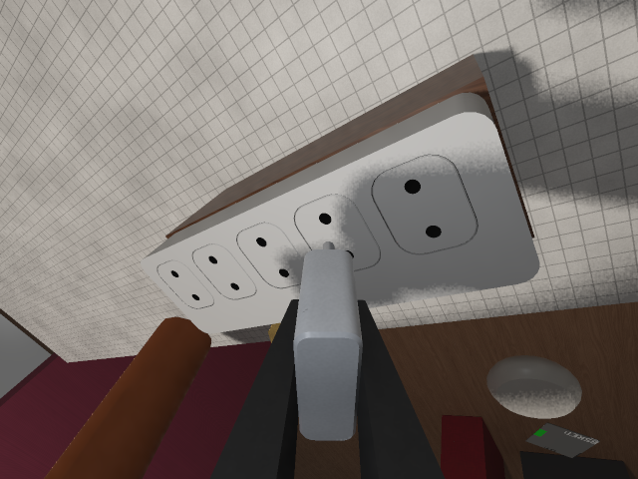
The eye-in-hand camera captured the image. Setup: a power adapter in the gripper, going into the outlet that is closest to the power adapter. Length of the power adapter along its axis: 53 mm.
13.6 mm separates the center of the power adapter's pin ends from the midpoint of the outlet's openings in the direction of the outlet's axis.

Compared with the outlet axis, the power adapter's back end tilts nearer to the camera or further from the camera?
nearer
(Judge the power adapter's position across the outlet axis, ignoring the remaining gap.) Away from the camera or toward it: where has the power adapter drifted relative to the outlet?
Away from it
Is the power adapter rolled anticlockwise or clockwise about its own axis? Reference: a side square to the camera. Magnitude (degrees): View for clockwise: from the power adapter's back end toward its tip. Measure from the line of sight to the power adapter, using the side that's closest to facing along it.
0.0 degrees
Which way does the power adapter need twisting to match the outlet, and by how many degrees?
Counterclockwise, 30.3°
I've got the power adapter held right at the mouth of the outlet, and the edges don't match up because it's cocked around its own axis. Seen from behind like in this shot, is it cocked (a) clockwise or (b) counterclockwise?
a
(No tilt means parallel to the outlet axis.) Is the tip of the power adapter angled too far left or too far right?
Too far left
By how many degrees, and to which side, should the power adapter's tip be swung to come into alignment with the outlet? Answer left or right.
14.4 degrees, right
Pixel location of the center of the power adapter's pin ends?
(328,267)
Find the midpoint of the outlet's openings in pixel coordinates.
(336,237)
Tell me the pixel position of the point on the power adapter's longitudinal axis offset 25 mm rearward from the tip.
(328,313)
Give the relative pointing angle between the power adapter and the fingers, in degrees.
0.0
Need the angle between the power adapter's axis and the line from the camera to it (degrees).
34.9
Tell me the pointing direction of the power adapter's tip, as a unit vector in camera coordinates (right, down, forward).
[0.02, -0.49, 0.87]
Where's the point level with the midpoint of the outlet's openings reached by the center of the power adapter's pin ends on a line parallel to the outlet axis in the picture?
(338,246)
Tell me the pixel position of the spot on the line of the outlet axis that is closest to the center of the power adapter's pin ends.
(326,257)
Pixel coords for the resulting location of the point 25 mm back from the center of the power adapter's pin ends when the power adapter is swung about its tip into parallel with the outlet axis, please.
(304,316)
